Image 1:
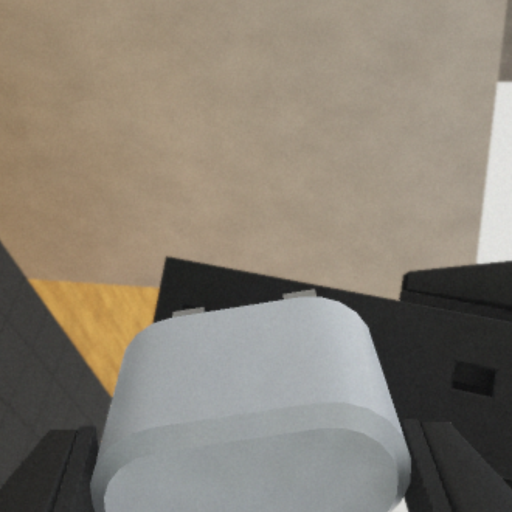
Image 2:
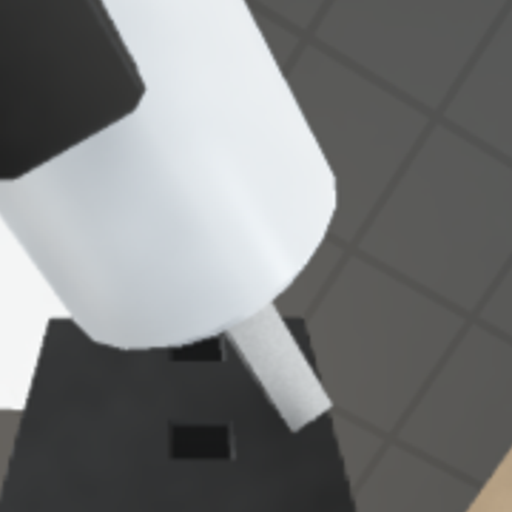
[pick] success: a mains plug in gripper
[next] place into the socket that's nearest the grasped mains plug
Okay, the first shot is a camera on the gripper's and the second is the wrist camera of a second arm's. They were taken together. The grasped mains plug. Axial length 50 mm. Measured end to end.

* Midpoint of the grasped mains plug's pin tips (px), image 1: [245, 308]
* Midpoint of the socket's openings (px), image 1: [246, 330]
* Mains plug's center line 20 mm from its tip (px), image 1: [246, 366]
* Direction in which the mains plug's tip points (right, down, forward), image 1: [0.00, -0.34, 0.94]
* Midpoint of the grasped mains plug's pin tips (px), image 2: [249, 340]
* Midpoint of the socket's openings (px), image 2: [199, 388]
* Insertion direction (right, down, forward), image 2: [0.00, 0.95, 0.31]
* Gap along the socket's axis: 5 mm
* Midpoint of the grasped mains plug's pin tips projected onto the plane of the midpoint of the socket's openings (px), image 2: [248, 389]
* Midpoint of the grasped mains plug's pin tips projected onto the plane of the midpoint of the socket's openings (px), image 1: [251, 308]
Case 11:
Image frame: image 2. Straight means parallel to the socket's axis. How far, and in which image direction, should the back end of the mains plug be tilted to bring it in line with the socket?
26° to the right
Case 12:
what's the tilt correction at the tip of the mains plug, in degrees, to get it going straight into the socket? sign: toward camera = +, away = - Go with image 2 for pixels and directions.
+22°
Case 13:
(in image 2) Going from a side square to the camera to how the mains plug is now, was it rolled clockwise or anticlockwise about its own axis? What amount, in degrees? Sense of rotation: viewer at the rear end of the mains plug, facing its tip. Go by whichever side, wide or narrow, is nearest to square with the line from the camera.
4 degrees anticlockwise
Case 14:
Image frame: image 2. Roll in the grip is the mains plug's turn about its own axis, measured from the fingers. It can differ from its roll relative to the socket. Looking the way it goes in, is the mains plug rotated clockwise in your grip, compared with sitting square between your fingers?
No
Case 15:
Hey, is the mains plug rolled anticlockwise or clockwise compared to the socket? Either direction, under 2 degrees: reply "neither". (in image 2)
Anticlockwise
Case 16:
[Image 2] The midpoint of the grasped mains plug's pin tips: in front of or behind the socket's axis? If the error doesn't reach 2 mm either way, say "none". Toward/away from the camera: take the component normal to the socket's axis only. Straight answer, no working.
none
